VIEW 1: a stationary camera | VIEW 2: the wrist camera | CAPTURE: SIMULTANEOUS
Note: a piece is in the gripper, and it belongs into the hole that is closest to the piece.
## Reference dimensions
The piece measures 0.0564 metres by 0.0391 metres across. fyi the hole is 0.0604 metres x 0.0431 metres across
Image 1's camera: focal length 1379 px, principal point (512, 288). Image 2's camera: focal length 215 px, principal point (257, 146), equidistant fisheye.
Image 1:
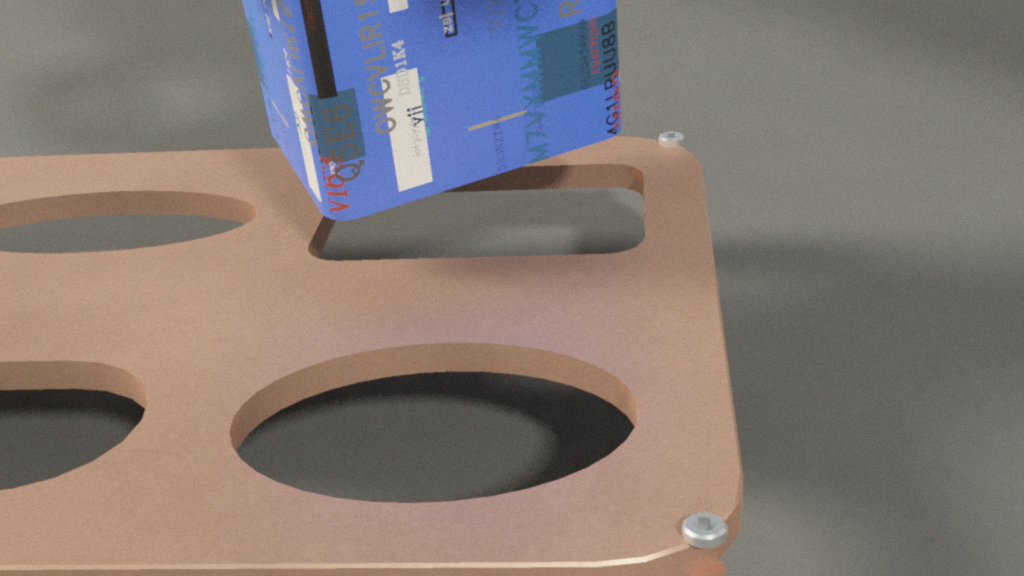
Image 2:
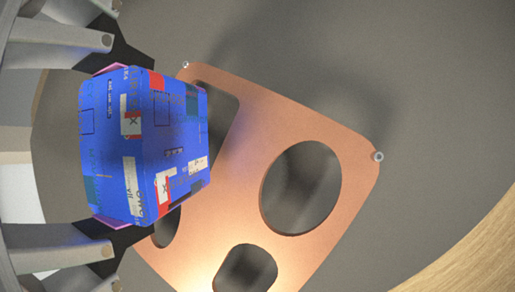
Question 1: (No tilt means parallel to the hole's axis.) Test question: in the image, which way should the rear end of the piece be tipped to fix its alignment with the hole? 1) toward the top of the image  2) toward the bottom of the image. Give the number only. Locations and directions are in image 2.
1

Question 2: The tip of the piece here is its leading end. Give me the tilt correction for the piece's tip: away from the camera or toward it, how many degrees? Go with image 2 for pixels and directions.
Toward the camera, 11°

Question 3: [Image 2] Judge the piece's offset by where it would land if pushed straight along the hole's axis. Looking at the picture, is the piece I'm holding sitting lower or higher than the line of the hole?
lower

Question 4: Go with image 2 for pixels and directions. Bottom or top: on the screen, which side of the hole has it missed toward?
bottom

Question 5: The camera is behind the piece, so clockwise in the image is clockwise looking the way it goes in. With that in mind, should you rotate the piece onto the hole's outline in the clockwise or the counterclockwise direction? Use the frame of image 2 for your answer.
Rotate it in the clockwise direction.

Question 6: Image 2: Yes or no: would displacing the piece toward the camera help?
Yes

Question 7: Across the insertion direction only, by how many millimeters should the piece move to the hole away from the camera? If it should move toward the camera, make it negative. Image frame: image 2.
-0.7 mm
